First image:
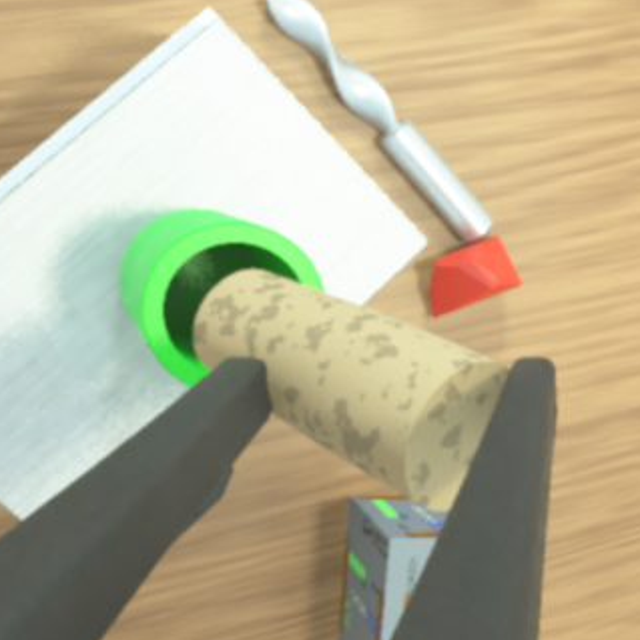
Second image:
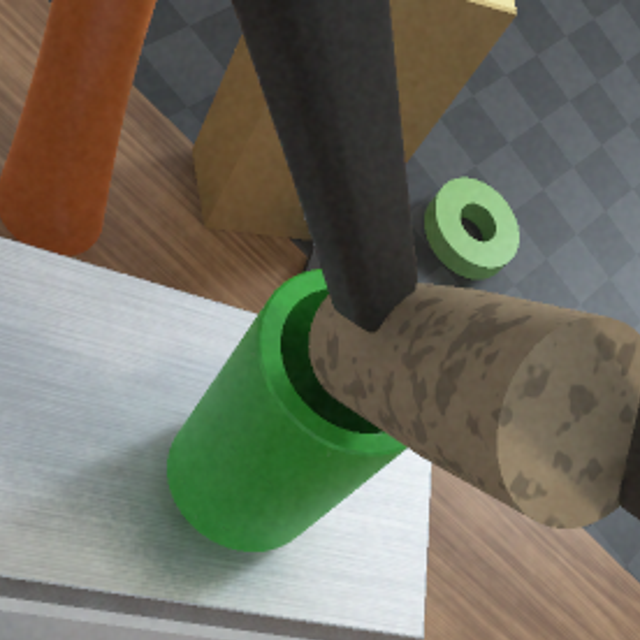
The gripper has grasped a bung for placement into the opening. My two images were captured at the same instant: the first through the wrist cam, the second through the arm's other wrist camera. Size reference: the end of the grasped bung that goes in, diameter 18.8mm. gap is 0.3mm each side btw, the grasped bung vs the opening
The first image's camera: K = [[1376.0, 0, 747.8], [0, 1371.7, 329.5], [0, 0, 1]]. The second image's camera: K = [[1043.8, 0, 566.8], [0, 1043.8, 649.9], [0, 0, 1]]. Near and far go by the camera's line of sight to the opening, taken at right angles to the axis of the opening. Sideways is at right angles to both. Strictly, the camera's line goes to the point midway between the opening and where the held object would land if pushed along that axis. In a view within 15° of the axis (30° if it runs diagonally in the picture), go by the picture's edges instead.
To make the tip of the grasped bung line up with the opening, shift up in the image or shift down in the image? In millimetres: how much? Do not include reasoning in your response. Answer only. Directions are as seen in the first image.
1.1 mm up

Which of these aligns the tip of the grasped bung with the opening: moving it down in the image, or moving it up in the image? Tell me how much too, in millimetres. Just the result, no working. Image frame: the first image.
1.1 mm up

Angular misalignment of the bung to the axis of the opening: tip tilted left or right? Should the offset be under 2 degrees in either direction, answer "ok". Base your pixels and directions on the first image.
left

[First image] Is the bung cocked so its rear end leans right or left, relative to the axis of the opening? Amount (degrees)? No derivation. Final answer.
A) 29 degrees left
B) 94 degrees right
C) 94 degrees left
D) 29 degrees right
D

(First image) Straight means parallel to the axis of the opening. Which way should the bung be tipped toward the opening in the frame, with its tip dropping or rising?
dropping

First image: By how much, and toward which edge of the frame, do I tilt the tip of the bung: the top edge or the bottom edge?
15° toward the bottom edge
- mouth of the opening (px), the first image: (236, 310)
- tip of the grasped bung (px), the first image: (242, 322)
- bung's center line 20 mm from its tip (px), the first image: (340, 372)
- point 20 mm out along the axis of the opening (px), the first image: (257, 326)
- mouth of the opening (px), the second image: (355, 360)
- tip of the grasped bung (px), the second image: (368, 344)
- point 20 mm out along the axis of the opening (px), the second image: (422, 288)
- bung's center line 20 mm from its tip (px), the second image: (454, 377)
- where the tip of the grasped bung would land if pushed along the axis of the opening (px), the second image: (349, 364)
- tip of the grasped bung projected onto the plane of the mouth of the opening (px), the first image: (236, 317)

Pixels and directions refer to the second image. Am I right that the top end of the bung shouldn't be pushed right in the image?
Yes

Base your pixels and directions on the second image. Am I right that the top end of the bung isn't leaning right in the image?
No

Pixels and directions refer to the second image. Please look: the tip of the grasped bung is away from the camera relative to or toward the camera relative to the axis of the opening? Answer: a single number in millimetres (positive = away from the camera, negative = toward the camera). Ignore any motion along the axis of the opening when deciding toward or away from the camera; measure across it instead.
-1.1
